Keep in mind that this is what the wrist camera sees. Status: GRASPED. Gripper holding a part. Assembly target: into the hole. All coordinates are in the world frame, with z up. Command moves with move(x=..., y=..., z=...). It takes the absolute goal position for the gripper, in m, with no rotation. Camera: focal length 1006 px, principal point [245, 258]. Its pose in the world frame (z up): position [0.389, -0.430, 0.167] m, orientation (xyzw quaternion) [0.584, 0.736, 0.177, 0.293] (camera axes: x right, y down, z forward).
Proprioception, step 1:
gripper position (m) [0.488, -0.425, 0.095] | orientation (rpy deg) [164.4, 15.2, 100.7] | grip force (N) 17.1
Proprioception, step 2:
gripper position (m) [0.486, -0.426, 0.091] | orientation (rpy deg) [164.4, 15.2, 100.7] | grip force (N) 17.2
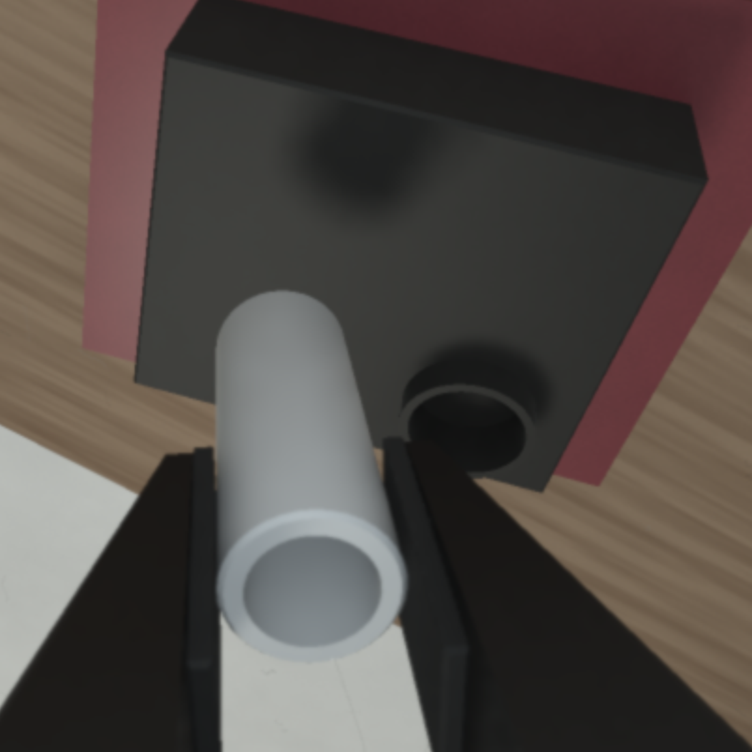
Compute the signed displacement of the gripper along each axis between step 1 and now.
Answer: [-0.002, -0.001, -0.004]
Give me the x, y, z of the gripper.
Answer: [0.486, -0.426, 0.091]
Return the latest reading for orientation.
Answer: [164.4, 15.2, 100.7]
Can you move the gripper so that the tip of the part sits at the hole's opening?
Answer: move(x=0.510, y=-0.391, z=0.075)
